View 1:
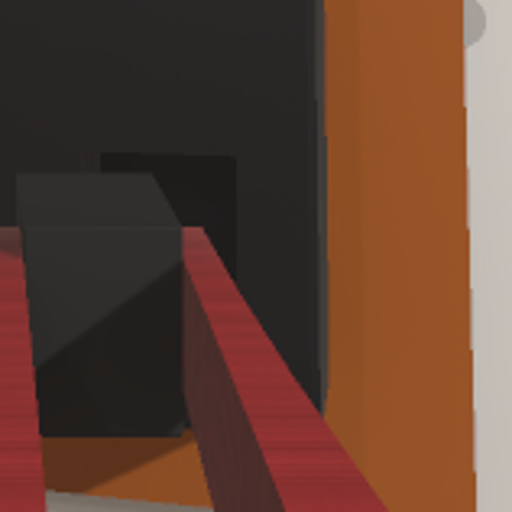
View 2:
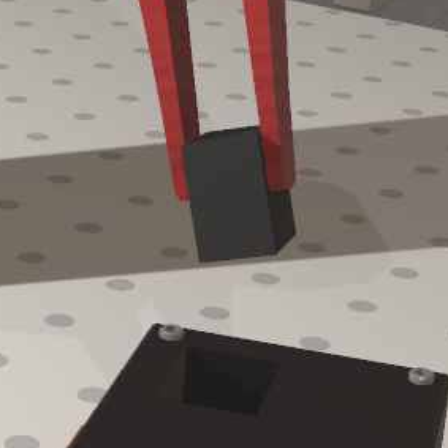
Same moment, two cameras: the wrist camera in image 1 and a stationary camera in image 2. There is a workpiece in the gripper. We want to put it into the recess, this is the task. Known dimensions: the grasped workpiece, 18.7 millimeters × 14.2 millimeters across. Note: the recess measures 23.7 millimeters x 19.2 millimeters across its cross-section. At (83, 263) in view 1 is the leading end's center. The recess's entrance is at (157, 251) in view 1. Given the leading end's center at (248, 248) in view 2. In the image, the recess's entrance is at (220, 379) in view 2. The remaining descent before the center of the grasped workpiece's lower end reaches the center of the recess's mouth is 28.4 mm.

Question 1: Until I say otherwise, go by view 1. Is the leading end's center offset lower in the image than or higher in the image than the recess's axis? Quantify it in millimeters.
higher, 1.9 mm

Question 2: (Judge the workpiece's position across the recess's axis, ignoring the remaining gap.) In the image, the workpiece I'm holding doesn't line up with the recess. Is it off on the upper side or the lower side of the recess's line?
upper

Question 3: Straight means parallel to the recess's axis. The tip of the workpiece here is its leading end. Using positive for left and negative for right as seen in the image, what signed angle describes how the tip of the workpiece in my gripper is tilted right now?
16°

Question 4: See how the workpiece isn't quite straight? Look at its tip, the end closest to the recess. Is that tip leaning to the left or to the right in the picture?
Left

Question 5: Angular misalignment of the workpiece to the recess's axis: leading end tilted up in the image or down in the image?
up

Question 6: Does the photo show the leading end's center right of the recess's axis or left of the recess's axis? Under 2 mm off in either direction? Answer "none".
left

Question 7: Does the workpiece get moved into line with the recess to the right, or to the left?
right

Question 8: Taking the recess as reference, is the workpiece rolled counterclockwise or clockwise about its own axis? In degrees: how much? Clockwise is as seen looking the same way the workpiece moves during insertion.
0 deg
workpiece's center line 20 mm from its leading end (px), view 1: (101, 327)
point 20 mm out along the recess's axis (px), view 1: (130, 272)
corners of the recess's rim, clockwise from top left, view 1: (81, 151), (236, 156), (237, 358), (79, 346)
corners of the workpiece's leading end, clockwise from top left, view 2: (199, 263), (223, 242), (296, 234), (276, 255)
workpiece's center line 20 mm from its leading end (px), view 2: (232, 141)
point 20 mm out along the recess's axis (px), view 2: (228, 283)
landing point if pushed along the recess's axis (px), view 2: (236, 386)
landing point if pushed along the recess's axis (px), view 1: (128, 235)

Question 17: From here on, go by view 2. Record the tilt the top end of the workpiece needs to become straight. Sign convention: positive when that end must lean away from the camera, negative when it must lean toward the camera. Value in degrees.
-12°

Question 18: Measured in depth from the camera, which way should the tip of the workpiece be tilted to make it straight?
Away from the camera
